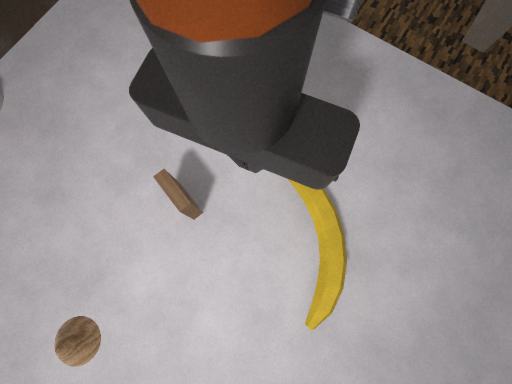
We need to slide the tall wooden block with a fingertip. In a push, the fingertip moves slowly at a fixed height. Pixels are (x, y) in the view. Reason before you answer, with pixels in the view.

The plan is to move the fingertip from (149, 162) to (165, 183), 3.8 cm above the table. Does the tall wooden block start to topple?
Center of mass: (180, 196)
The push is 3.8 cm up, and the edge of the base is 2.2 cm past the center of mass.
Tipping takes table friction over about 0.6, and most tables have less.
Answer: No
